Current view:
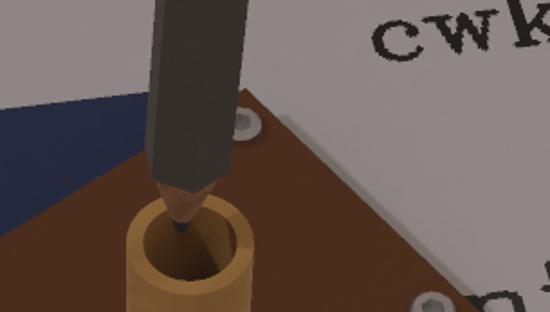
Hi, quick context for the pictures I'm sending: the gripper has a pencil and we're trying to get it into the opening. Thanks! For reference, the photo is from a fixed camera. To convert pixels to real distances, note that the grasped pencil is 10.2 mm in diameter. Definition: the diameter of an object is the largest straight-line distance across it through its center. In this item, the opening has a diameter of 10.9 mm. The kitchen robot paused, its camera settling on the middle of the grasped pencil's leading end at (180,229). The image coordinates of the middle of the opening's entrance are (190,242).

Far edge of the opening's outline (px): (191,205)
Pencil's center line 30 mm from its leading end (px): (196,56)
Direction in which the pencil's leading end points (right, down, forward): [-0.11, 0.70, 0.70]
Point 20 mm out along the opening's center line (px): (193,132)
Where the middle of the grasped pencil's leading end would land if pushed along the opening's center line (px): (180,240)
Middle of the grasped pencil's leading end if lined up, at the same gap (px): (190,232)
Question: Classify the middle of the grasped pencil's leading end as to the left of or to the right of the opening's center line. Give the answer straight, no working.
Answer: Left
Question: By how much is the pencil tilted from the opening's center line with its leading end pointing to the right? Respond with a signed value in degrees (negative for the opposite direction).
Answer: -2
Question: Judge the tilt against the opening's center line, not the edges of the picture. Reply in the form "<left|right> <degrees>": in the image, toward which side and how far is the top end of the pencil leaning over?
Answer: right 2
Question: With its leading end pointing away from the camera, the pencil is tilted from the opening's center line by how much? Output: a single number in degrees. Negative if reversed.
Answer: -1
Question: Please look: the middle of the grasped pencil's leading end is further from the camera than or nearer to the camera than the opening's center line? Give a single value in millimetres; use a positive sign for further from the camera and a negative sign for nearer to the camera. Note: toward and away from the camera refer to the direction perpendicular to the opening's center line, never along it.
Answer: 0.3
